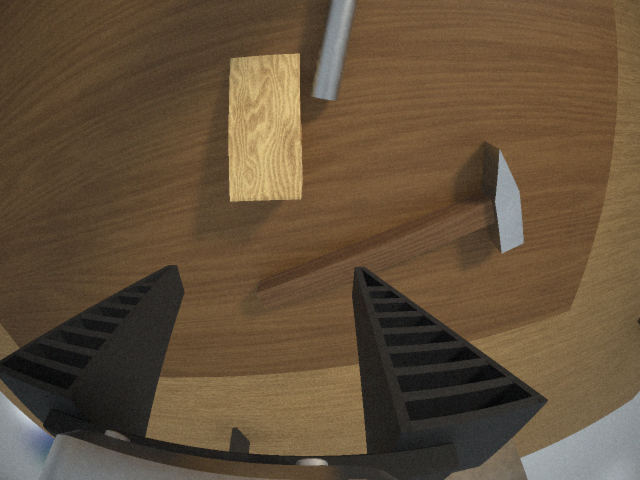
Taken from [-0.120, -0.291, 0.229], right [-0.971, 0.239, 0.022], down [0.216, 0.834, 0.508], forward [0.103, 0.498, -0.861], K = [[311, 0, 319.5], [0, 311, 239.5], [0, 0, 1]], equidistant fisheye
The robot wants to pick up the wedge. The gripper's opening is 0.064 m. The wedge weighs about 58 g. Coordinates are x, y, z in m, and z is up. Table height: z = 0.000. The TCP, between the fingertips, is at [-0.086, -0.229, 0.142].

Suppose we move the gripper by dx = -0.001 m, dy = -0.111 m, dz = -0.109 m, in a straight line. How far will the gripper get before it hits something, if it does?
All the way

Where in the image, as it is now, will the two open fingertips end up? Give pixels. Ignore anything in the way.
[189, 22] and [292, 12]

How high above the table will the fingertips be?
0.034 m

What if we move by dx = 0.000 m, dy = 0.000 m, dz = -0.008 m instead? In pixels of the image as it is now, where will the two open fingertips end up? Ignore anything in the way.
[187, 267] and [351, 269]

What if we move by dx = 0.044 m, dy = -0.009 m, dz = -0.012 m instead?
[106, 263] and [235, 267]

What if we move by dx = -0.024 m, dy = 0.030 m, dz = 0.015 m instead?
[262, 354] and [431, 349]

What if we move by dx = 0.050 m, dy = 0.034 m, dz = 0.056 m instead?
[92, 444] and [241, 476]

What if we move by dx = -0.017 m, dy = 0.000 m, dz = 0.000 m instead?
[220, 270] and [400, 271]

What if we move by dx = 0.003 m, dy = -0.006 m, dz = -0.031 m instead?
[193, 228] and [335, 228]

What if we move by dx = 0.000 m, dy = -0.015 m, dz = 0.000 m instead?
[162, 246] and [345, 247]

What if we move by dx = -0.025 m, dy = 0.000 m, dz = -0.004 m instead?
[242, 259] and [417, 259]
